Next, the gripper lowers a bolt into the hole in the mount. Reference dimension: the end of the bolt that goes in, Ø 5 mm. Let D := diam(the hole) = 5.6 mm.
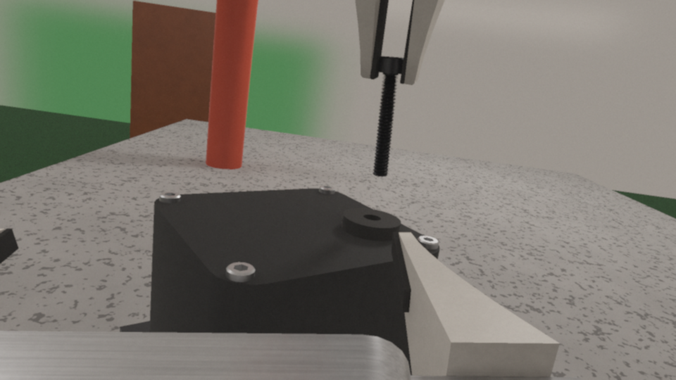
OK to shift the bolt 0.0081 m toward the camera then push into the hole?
Not yet. Swing the bolt's back end 3° right and 3° away from the camera, pivoting on its tip. Then make that move, and push it straight in.
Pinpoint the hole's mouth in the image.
x=372, y=217
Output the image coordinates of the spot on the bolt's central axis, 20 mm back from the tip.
x=386, y=112
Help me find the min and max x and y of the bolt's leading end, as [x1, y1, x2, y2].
[372, 172, 387, 177]
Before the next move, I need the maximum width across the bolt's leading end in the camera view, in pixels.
15
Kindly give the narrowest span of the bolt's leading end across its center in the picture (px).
4
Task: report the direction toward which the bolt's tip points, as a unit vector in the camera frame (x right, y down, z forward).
[-0.07, 0.95, 0.30]
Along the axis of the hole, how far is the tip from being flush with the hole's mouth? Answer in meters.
0.0121 m
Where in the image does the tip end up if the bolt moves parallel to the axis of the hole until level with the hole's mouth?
x=374, y=210
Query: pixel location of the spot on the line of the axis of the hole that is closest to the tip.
x=378, y=180
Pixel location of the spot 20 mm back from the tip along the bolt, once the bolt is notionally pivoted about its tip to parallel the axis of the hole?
x=390, y=113
